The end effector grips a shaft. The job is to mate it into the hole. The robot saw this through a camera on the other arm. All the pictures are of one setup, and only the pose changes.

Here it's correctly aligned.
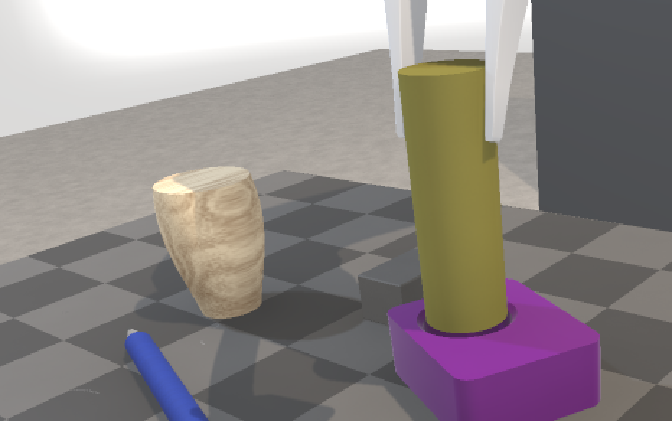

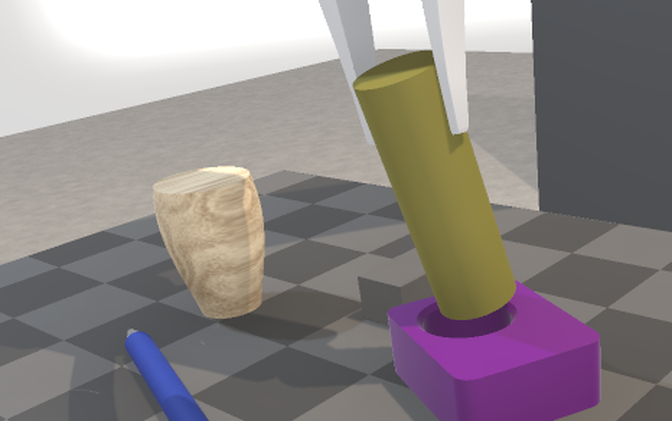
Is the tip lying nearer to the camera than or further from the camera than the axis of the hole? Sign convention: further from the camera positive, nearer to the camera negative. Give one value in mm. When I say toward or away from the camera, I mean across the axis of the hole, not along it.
7.5

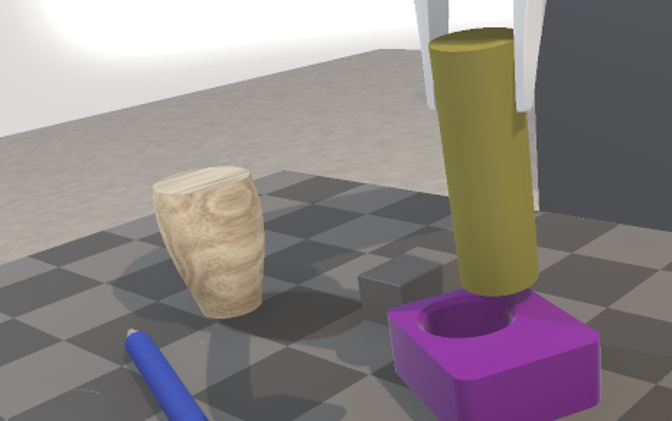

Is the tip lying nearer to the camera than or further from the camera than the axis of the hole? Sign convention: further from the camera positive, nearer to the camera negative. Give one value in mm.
17.2

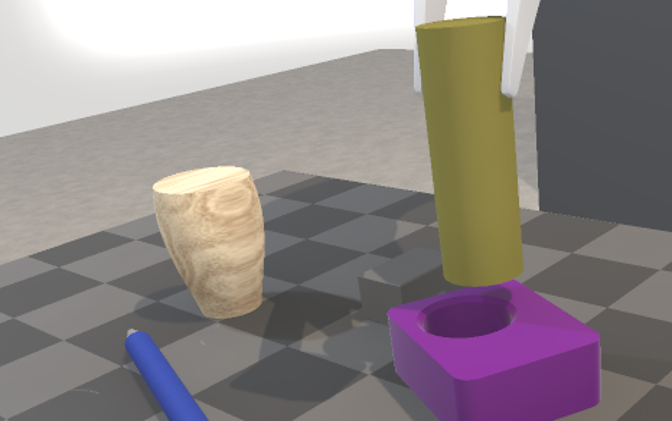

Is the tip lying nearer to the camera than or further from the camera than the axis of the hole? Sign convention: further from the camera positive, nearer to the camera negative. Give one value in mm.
13.1

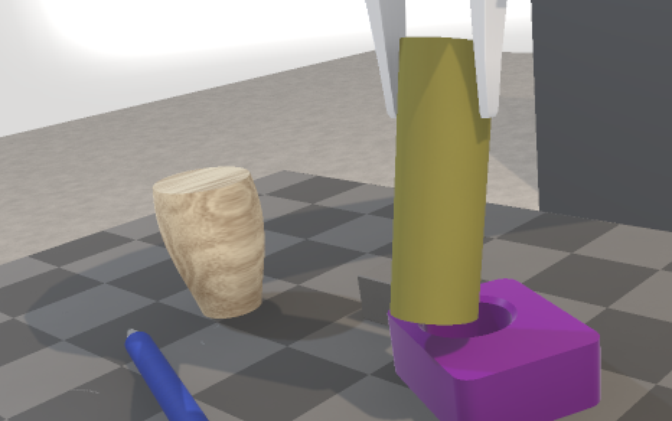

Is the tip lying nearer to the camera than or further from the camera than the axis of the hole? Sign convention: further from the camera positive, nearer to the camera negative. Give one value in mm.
-18.8

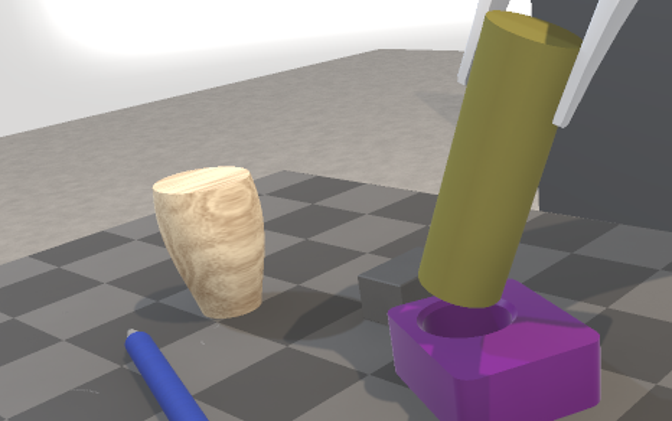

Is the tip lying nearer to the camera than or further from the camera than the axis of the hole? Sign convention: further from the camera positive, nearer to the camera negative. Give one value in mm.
-10.0

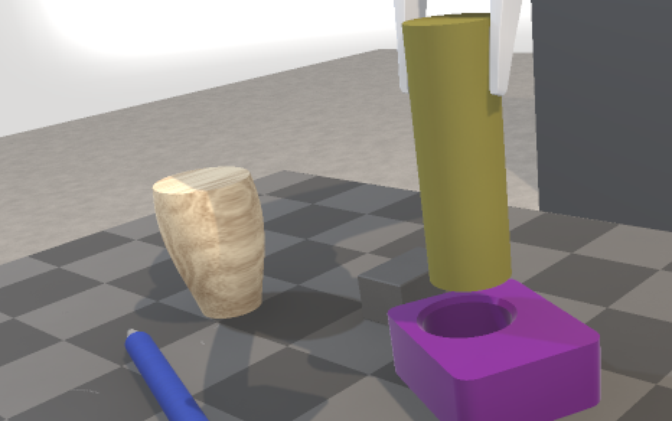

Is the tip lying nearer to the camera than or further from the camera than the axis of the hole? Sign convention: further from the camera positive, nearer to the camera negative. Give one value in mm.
5.0

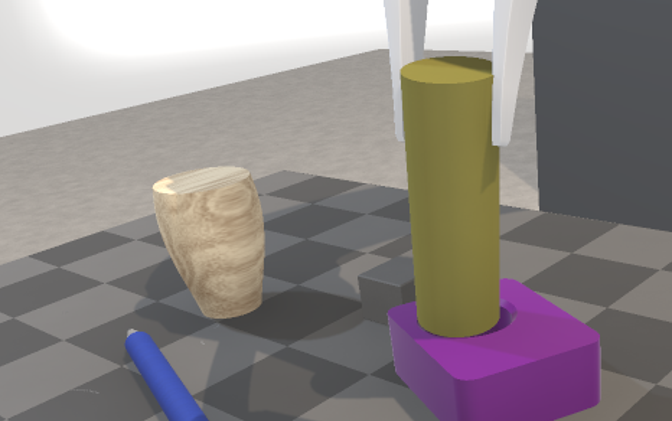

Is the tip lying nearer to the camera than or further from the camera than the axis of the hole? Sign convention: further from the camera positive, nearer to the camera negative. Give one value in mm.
-3.4
